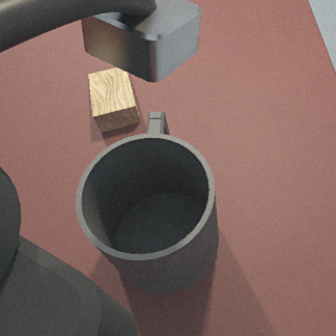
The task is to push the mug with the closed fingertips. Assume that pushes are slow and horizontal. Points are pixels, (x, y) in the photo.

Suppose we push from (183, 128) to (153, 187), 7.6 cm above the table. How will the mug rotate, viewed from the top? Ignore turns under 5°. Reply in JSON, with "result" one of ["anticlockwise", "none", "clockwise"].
{"result": "none"}
